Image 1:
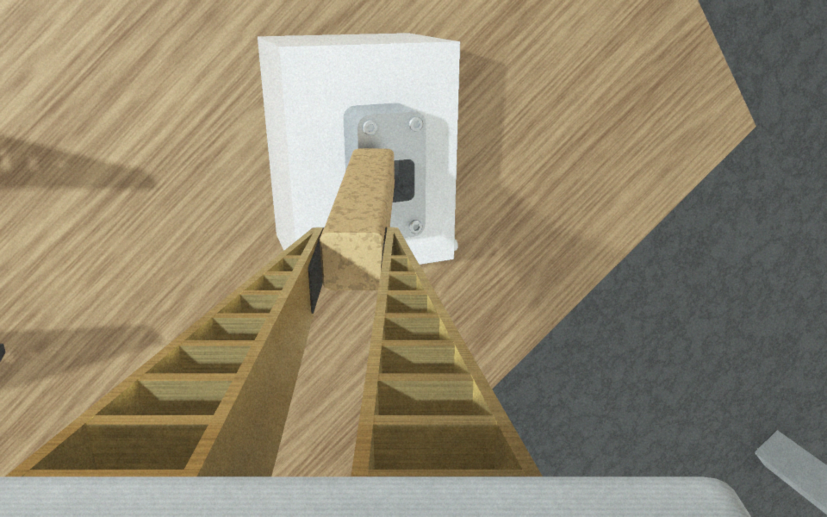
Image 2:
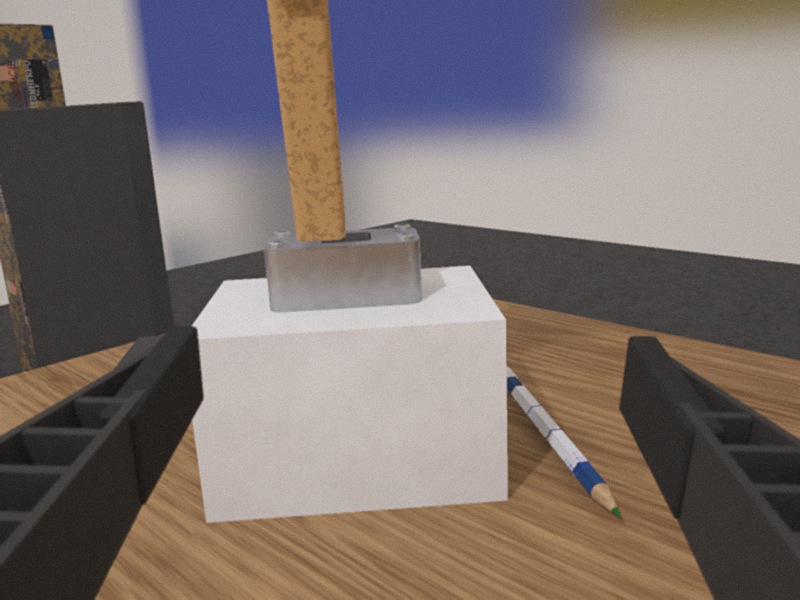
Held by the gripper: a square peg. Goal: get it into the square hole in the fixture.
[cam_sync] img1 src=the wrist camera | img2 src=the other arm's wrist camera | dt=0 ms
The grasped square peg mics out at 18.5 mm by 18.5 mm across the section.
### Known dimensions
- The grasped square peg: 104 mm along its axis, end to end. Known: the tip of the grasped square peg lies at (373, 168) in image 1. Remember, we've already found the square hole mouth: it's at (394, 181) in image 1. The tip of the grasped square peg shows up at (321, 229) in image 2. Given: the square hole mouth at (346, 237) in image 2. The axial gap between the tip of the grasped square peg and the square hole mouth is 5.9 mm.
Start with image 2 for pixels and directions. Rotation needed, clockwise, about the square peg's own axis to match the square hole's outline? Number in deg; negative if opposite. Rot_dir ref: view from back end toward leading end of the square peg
0
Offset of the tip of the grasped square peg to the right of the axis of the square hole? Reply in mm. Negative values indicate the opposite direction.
-9.4
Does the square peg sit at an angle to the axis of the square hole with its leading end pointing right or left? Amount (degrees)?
Right, 1°
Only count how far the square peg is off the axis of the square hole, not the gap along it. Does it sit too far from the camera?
No.
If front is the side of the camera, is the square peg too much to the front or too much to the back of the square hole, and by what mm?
Too much to the front, 11.5 mm.
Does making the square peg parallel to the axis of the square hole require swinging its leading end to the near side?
Yes
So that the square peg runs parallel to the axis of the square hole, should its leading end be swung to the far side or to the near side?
Near side
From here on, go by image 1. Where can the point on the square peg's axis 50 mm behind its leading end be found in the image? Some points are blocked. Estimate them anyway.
(365, 204)
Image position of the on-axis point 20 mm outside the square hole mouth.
(409, 193)
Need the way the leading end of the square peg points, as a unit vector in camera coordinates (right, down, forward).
[0.00, -0.40, 0.92]
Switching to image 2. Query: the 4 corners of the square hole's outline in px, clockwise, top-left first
(322, 234), (370, 231), (371, 240), (319, 243)
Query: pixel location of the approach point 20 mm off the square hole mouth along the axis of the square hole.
(342, 188)
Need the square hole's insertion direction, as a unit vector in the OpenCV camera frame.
[0.05, 0.96, 0.27]
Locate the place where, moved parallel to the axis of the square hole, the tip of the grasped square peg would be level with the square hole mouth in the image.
(322, 244)
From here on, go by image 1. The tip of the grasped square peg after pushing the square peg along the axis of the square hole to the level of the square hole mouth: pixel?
(369, 165)
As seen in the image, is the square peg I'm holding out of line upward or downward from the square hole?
upward
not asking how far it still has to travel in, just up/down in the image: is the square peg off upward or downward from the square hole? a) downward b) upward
b
